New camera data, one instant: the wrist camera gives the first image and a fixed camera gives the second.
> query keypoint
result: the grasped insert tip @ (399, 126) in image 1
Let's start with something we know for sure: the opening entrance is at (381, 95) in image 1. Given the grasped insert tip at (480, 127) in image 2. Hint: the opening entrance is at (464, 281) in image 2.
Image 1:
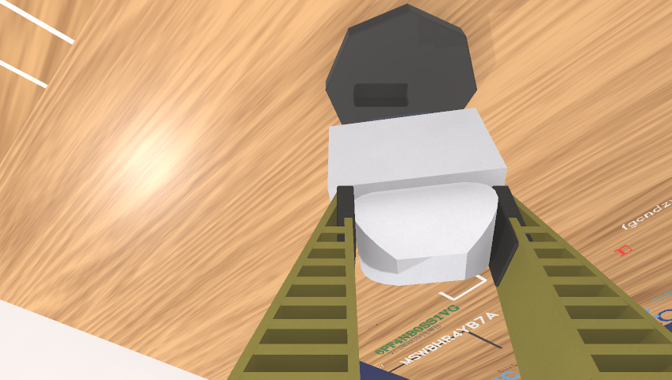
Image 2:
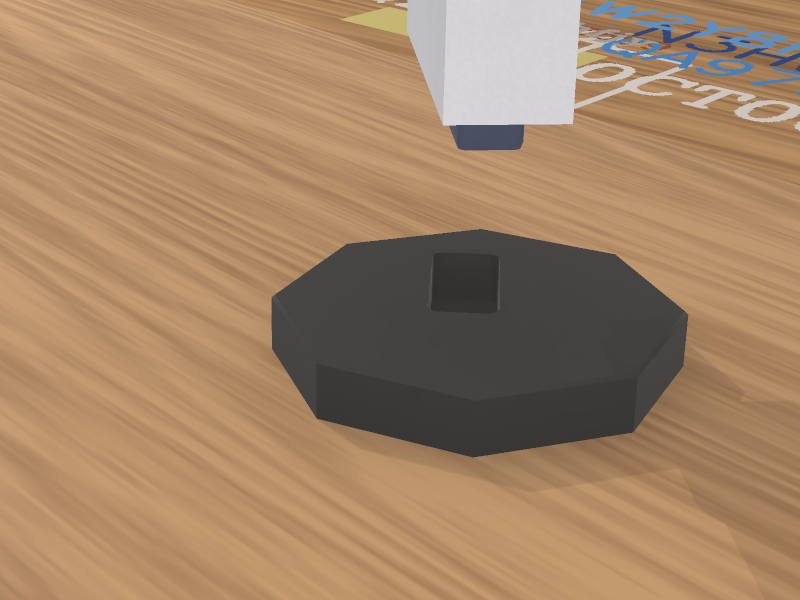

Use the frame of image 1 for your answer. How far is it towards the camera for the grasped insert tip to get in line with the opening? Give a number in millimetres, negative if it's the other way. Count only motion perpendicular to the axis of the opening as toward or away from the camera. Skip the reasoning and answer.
-0.3
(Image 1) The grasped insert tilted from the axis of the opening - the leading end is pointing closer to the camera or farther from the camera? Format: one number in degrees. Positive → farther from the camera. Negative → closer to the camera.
0
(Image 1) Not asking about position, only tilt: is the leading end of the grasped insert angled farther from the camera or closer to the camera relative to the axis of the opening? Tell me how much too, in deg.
0 degrees
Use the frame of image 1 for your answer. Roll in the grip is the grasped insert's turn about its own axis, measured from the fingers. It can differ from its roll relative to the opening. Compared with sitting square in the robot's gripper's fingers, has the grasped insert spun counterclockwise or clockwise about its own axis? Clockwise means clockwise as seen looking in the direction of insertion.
counterclockwise
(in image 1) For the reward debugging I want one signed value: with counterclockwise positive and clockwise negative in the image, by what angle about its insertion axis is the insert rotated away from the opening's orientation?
9°
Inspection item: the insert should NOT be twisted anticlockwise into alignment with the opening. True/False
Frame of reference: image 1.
True
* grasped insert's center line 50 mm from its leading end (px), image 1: (418, 211)
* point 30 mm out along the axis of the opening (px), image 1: (388, 130)
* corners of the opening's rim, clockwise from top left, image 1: (353, 83), (411, 83), (408, 107), (353, 107)
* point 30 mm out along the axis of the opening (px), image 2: (471, 113)
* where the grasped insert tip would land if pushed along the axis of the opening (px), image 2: (473, 292)
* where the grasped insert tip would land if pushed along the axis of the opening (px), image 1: (391, 92)
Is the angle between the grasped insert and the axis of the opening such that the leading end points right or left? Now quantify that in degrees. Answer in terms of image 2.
0 degrees
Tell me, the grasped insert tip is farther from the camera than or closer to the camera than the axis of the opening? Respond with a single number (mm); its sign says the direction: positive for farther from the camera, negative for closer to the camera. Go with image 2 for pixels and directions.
-4.5
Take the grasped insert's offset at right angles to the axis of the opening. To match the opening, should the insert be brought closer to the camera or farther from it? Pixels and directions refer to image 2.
Farther
